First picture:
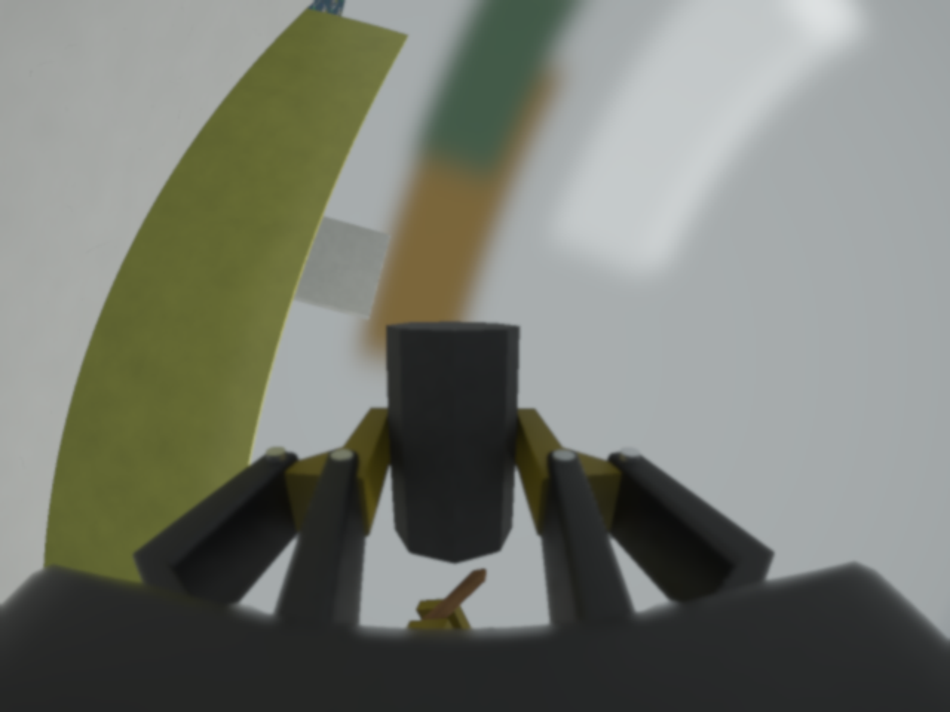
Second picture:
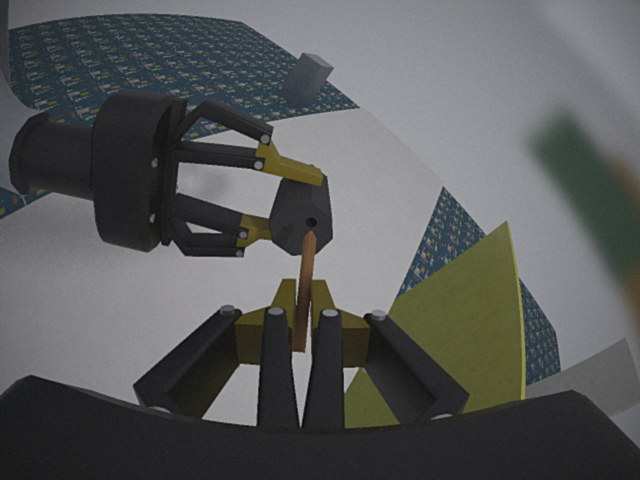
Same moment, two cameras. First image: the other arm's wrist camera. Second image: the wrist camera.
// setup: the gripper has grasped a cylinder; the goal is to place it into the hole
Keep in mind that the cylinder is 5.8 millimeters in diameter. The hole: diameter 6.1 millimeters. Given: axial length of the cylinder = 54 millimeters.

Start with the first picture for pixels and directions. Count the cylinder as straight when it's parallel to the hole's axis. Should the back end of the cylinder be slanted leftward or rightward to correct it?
It should be slanted rightward.
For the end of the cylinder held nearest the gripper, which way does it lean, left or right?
left
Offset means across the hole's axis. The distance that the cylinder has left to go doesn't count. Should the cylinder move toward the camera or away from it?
away
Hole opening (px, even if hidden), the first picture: (472, 525)
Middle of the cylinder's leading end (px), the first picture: (485, 569)
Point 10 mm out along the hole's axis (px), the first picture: (472, 551)
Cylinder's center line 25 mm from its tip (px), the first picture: (443, 610)
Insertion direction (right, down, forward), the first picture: [0.01, -0.99, -0.14]
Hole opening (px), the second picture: (311, 222)
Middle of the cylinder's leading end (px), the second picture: (310, 231)
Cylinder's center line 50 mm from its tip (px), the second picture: (299, 341)
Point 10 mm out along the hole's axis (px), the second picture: (311, 232)
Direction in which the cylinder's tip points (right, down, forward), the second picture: [0.09, -0.92, 0.39]
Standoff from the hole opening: 16.9 mm
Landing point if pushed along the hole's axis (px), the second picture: (311, 215)
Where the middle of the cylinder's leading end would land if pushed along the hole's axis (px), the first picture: (486, 527)
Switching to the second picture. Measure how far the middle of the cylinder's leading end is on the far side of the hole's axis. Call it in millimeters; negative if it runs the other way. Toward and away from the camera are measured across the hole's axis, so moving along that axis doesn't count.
-4.4
